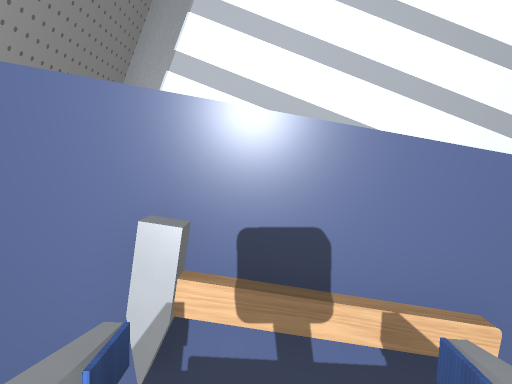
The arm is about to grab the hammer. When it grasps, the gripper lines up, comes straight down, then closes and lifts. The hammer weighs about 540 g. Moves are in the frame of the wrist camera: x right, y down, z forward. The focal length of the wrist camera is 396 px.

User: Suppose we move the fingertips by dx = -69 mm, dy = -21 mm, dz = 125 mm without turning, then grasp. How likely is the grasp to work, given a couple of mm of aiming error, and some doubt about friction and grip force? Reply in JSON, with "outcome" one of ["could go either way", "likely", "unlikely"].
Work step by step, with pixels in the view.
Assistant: Open fingertips: [86, 238] and [245, 245]
Their height above the table: 7 mm
Way in: clear.
The fingers overlap it by 20 mm from their tips.
Width at the pads: 28 mm
Once gripped, the pads press on it about 5° from head-on.
Weight: about 540 g
Center of mass: [177, 288], 31 mm horizontally from the middle of where it's gripped
The pads can hold that.
Answer: {"outcome": "likely"}

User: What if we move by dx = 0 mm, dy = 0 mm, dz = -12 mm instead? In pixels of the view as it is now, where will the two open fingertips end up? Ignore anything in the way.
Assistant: [118, 358] and [454, 375]

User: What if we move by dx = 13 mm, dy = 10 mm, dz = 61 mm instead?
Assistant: [196, 316] and [407, 327]

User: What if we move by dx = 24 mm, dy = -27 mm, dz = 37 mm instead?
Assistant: [212, 250] and [455, 261]
